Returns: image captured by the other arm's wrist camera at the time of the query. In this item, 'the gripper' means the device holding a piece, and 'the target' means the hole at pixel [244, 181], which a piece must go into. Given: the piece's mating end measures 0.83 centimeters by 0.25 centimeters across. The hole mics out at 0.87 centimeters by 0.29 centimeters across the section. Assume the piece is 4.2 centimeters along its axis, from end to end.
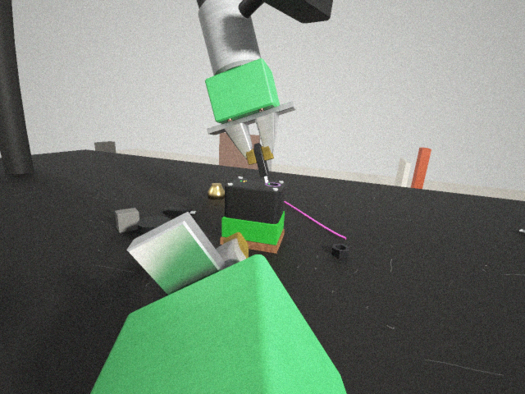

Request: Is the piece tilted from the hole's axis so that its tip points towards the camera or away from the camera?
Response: Towards
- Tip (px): (266, 182)
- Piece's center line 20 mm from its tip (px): (262, 164)
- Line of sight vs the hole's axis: 77 degrees
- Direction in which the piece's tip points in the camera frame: [0.25, 0.96, 0.09]
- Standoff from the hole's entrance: 0.8 mm
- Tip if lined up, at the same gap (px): (244, 180)
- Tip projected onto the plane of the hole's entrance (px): (266, 183)
